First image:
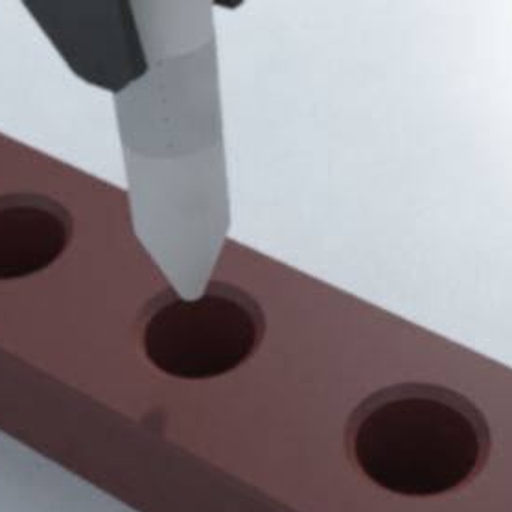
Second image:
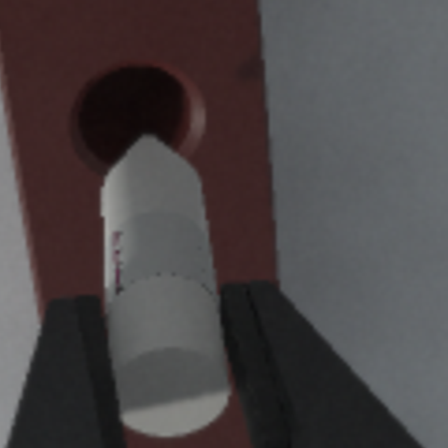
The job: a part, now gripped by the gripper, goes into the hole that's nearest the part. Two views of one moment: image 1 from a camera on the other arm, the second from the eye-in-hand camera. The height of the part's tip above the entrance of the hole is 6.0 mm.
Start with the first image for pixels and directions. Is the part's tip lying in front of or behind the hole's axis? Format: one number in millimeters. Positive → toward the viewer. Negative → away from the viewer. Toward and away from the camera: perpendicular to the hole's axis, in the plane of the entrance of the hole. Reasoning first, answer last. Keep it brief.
The first image: tip at x=191, y=292, hole at x=198, y=328
The second image: tip at x=147, y=145, hole at x=137, y=122
Let g be the gap along the axis, d the offset away from the first image's camera, and s the offset to the right in the first image
s ≈ -0.1 mm
In the first image it looks 3.9 mm out along the axis: 0.69 g + 0.73 d = 3.9
In the second image it looks 0.3 mm across the axis (right is positive): -0.83 d - 0.55 s = 0.3
Solving: g = 6.0 mm, d = -0.3 mm
Final answer: 0.3
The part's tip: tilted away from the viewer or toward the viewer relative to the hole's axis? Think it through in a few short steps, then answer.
Tip at x=191, y=292
30 mm back along its center line: x=158, y=25
If it were straight, that would be at x=152, y=49
The difference has a component of 26.5 px away from the viewer
At about 6.71 px/mm, that's 26.5 / 6.71 = 3.9 mm
Its rear end leans asin(3.9 / 30) = 7° that way, so its tip points toward the viewer
Final answer: toward
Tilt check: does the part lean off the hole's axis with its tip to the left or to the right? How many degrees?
2° left
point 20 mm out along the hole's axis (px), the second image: x=167, y=211
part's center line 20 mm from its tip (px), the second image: x=158, y=257
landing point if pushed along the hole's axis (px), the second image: x=139, y=121
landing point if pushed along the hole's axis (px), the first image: x=197, y=330
